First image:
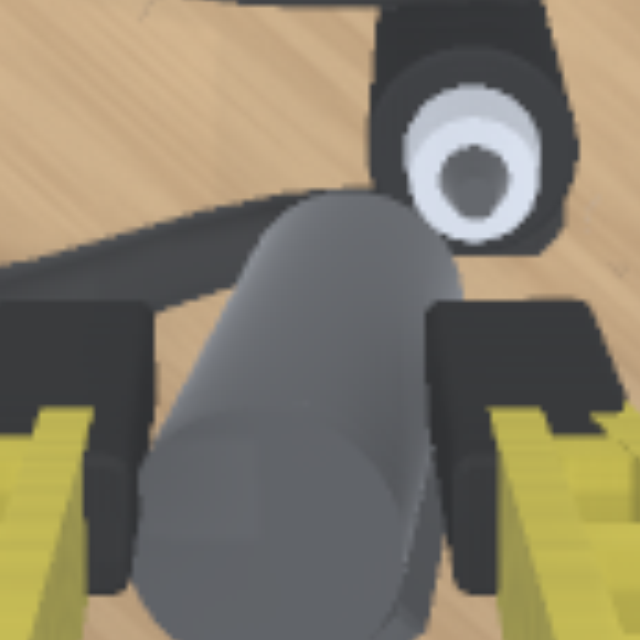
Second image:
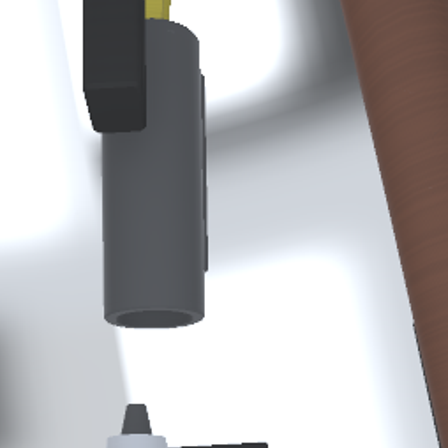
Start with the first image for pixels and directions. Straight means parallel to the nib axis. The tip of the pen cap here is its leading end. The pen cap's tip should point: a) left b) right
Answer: a
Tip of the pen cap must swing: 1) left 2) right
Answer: 1
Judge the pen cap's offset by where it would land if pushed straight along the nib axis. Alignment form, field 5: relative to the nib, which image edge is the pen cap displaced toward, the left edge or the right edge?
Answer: Left edge
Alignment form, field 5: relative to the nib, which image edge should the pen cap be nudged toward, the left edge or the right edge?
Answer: Right edge
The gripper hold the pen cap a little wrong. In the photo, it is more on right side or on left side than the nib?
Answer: Left side
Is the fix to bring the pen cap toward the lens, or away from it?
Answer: Toward the lens, 4.0 mm.
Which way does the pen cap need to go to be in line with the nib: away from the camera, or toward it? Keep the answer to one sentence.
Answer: It needs to go toward the camera.
